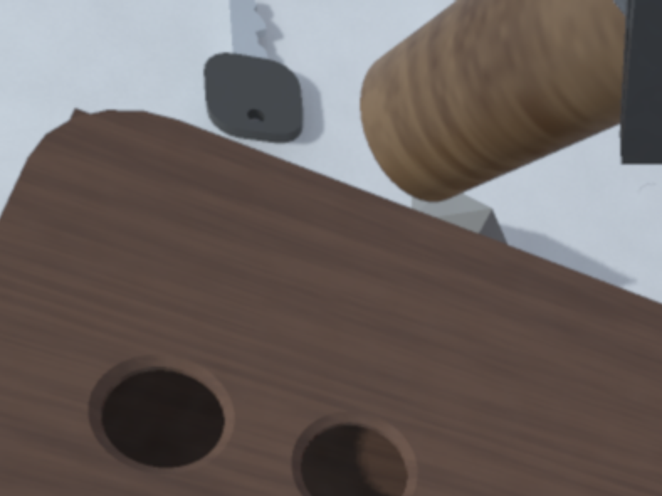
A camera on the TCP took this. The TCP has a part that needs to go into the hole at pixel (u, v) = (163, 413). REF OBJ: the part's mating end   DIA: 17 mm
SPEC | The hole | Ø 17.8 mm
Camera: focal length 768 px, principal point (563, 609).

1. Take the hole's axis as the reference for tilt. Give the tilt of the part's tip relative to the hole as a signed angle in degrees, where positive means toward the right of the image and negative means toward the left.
-23°
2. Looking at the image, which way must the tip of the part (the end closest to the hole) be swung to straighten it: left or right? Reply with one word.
right
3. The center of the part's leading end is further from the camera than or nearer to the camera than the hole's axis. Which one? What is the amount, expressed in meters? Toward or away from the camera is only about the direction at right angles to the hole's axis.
0.020 m further
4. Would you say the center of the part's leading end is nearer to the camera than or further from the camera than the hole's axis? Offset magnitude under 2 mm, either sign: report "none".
Further
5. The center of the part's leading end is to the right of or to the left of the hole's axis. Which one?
Right
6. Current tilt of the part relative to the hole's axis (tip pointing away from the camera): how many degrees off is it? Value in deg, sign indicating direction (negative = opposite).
23
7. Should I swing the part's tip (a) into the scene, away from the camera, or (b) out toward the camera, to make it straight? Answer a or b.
b
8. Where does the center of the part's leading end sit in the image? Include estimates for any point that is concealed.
(411, 134)
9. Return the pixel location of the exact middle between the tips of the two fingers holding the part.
(647, 31)
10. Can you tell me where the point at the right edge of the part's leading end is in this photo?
(452, 150)
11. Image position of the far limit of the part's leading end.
(418, 83)
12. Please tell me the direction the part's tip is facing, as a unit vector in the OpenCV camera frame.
[-0.69, -0.13, 0.72]
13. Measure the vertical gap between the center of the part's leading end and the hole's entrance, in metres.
0.042
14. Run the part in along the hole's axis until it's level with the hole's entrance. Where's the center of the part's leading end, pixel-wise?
(376, 323)
